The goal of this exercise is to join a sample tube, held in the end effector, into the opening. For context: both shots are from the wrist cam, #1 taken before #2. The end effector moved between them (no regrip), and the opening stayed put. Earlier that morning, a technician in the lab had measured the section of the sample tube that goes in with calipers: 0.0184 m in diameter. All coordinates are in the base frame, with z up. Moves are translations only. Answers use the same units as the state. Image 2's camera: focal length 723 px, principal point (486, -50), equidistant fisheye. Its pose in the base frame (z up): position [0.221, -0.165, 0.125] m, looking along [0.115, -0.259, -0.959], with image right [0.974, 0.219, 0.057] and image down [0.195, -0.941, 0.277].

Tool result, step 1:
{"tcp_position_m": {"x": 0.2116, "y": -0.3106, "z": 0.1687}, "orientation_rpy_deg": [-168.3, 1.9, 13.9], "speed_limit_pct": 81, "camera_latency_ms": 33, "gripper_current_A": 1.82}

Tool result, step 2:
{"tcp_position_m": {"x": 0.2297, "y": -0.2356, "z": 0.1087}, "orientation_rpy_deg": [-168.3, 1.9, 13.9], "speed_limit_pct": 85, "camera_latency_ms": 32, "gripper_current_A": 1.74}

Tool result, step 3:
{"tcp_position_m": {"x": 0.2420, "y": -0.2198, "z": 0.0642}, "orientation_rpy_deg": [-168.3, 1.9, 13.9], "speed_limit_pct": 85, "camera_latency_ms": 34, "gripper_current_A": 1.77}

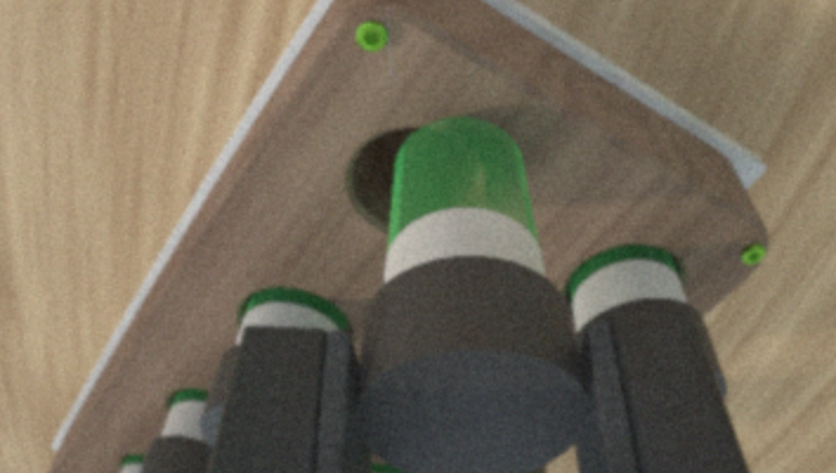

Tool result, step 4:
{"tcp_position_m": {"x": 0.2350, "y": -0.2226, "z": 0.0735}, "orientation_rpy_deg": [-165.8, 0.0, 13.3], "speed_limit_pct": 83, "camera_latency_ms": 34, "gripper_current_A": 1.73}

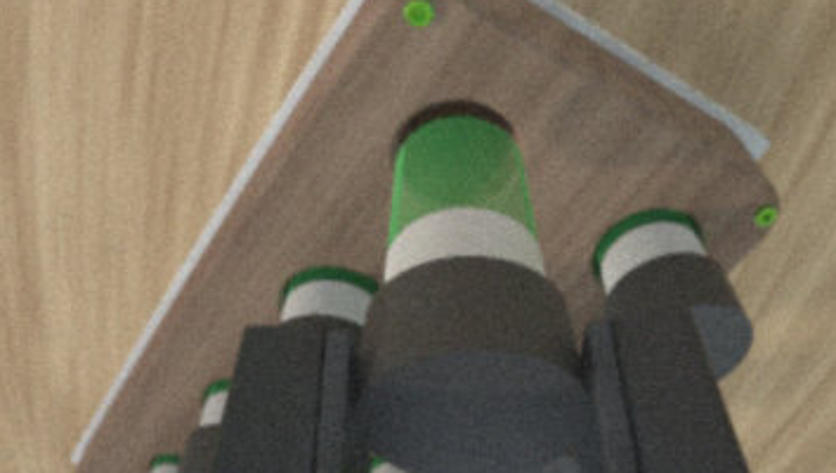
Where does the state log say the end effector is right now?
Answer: {"x": 0.2350, "y": -0.2226, "z": 0.0735}
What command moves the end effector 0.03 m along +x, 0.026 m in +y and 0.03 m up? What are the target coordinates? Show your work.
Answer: Now at {"x": 0.2350, "y": -0.2226, "z": 0.0735}
Move by {"x": 0.0300, "y": 0.0260, "z": 0.0300}
x: 0.2350 + 0.0300 = 0.2650
y: -0.2226 + 0.0260 = -0.1966
z: 0.0735 + 0.0300 = 0.1035
Final answer: {"x": 0.2650, "y": -0.1966, "z": 0.1035}
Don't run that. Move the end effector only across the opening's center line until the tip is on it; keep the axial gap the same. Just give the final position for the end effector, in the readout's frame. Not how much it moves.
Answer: {"x": 0.2361, "y": -0.2276, "z": 0.0735}
